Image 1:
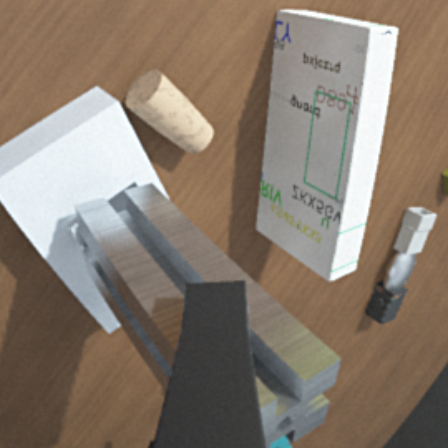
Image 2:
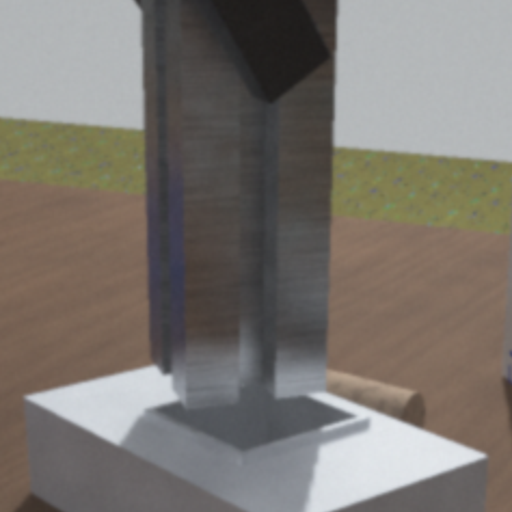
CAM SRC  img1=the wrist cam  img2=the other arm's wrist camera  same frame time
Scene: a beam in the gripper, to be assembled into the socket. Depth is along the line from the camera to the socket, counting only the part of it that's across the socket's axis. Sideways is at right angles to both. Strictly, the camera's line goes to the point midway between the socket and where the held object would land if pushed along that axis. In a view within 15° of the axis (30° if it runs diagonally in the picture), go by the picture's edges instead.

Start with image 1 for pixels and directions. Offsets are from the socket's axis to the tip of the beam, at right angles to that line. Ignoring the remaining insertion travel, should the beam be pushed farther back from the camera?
Yes.
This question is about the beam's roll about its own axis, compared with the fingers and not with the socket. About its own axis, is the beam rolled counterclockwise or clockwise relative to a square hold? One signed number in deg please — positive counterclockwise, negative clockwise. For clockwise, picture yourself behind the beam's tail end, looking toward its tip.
-5.4
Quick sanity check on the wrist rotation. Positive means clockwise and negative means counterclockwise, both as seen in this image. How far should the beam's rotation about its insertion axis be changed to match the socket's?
-20.4°
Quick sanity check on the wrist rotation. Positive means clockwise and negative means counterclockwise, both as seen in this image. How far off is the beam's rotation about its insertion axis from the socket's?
20.4°
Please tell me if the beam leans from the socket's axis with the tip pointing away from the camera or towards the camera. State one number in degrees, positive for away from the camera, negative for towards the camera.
-2.9
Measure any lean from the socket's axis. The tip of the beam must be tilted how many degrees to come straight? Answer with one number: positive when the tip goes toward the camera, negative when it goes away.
-2.9°
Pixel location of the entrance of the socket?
(119, 232)
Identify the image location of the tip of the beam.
(118, 227)
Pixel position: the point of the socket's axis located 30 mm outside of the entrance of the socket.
(154, 273)
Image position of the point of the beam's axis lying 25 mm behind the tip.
(148, 266)
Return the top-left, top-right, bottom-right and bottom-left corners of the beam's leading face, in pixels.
(74, 205), (152, 182), (157, 246), (86, 270)
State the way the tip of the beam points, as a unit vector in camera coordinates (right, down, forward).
[-0.56, -0.31, 0.77]
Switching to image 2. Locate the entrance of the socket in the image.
(256, 413)
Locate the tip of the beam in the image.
(235, 374)
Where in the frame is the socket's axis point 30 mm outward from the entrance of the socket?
(255, 275)
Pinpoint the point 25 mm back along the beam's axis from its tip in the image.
(235, 262)
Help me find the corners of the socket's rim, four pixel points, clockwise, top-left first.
(153, 409), (267, 379), (359, 416), (243, 451)
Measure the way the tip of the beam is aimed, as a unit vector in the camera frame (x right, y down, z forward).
[-0.03, 0.91, 0.41]
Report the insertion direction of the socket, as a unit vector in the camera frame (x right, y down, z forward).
[-0.01, 0.93, 0.36]
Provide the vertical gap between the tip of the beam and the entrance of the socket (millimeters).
6.7
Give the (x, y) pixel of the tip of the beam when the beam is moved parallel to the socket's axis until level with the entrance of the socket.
(236, 403)
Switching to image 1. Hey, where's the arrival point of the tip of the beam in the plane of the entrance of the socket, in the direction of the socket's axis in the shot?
(111, 219)
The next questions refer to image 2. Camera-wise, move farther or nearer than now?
Nearer
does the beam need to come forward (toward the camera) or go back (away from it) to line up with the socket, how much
forward, 5.8 mm
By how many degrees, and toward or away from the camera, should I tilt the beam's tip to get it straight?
3.2 degrees, toward the camera.
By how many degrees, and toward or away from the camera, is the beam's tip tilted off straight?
3.2 degrees, away from the camera.
